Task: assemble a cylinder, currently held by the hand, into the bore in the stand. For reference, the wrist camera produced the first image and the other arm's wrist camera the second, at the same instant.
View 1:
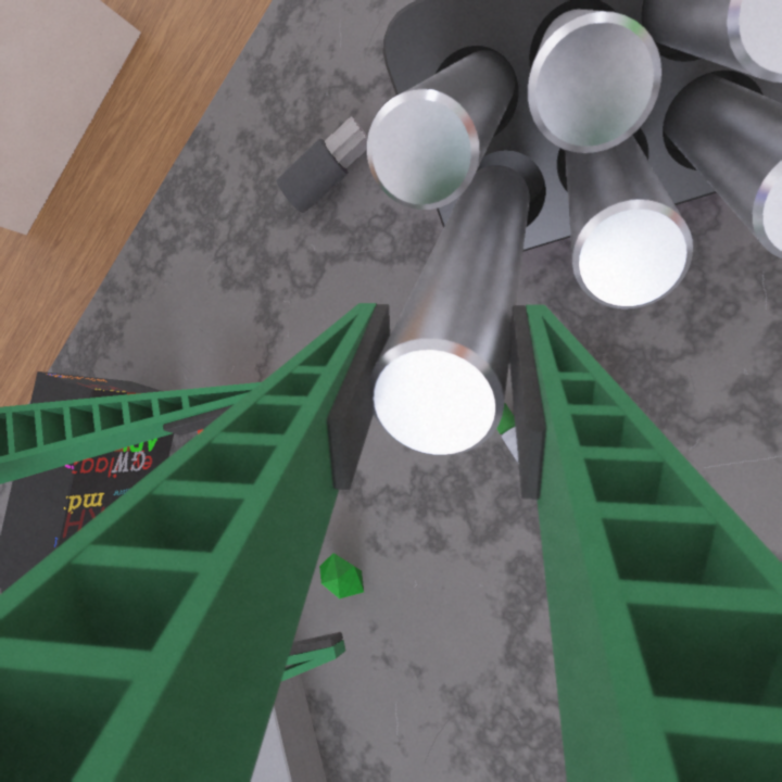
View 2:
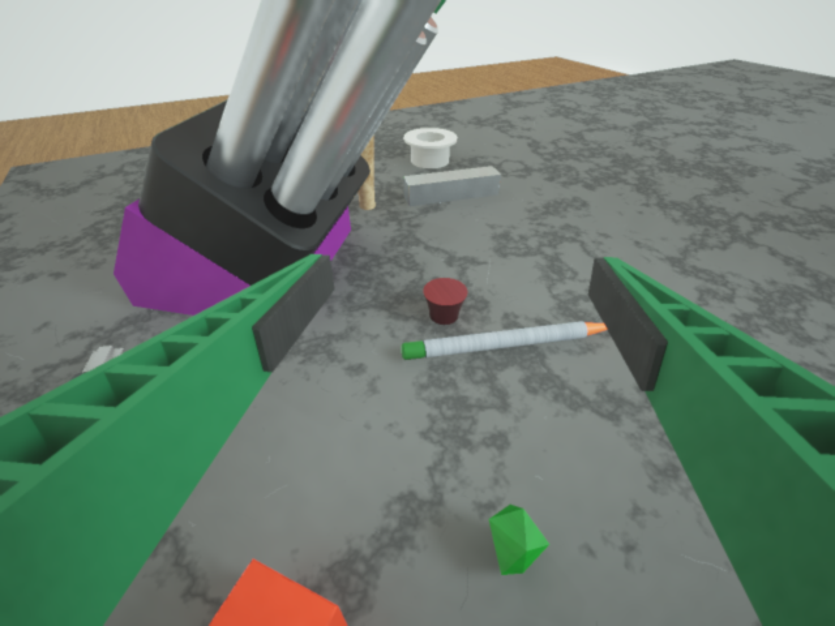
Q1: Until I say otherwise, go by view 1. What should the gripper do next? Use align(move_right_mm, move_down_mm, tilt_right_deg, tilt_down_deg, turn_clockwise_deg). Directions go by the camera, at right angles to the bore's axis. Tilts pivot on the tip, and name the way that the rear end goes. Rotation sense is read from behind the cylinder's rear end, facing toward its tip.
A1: align(1.8, 0.0, 0, 0, 0)
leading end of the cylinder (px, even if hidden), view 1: (495, 198)
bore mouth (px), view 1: (503, 194)
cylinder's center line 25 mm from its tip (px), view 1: (487, 225)
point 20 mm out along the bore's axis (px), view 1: (498, 213)
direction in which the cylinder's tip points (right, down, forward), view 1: [0.22, -0.51, 0.83]
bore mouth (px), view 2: (291, 207)
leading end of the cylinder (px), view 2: (293, 198)
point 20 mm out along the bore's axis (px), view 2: (310, 172)
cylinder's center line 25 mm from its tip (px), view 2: (318, 151)
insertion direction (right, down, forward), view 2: [-0.57, 0.52, 0.63]
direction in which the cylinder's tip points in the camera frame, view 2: [-0.58, 0.53, 0.63]
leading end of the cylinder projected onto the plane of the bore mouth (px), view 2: (287, 208)
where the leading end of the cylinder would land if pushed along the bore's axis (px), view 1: (497, 193)
